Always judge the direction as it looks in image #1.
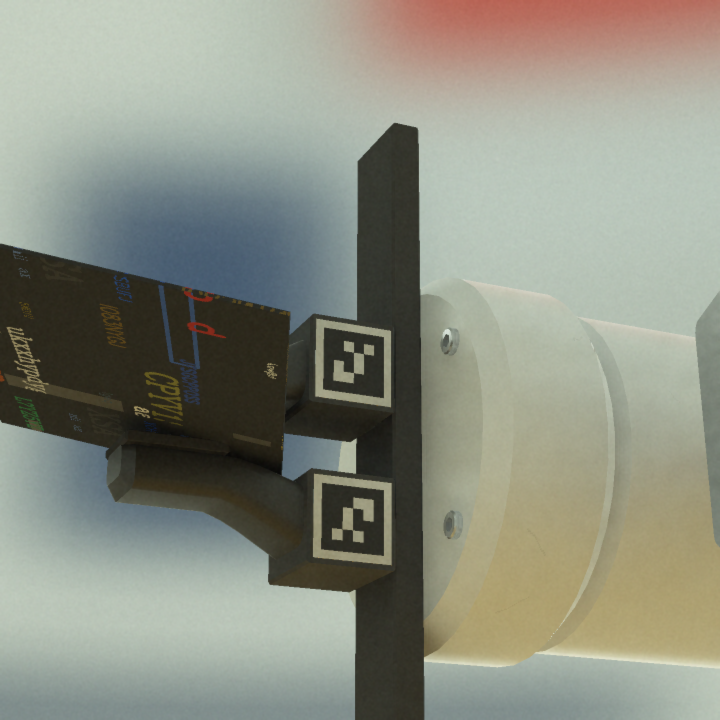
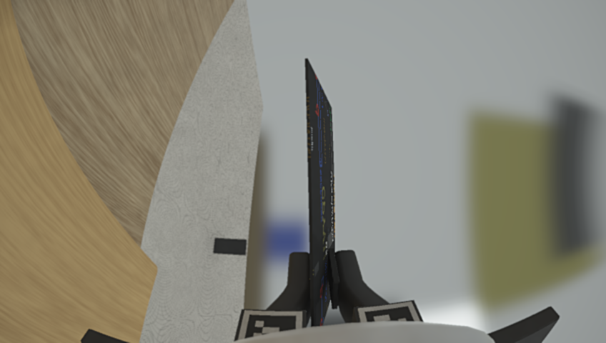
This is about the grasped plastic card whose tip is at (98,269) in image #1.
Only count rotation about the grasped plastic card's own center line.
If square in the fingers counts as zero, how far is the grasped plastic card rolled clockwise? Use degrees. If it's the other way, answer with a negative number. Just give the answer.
13

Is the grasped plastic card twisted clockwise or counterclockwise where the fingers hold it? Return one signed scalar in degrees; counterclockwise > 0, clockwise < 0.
-13
